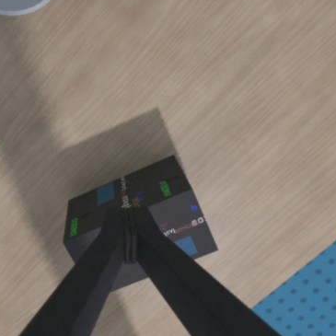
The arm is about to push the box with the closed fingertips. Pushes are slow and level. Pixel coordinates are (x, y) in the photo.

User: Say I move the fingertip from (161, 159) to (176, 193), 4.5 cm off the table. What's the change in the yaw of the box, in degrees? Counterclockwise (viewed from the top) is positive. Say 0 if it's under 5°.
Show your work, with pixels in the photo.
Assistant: In the photo, it goes mostly down.
The center of mass is at (136, 222). Projected to the push's height, it's at (137, 226).
The push's line passes right of the center of mass.
Pushing down, right of the center of mass, turns it clockwise.
Answer: -18
